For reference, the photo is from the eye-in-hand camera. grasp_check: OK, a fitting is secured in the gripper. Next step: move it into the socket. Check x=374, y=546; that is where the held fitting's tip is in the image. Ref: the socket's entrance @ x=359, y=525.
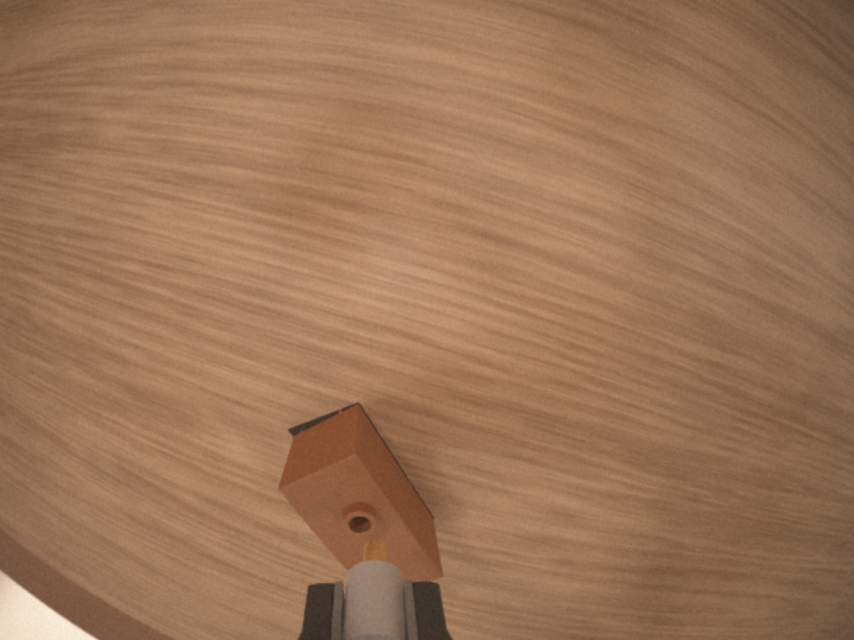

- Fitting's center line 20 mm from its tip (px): x=374, y=594
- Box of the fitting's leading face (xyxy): [363, 539, 385, 554]
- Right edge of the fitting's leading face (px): x=385, y=547
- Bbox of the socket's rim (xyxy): [348, 516, 371, 533]
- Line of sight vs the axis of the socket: 41.1°
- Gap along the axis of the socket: 13.6 mm
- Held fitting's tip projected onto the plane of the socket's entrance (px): x=374, y=519
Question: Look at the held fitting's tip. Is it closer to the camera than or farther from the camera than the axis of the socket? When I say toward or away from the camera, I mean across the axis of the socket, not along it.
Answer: Closer
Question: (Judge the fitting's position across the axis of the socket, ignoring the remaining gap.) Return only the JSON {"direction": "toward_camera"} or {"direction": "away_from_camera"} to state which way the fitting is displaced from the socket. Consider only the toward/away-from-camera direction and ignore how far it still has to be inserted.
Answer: {"direction": "toward_camera"}
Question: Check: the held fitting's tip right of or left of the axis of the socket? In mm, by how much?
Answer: 4.9 mm right
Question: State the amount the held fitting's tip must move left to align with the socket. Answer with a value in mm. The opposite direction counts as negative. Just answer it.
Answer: 4.9
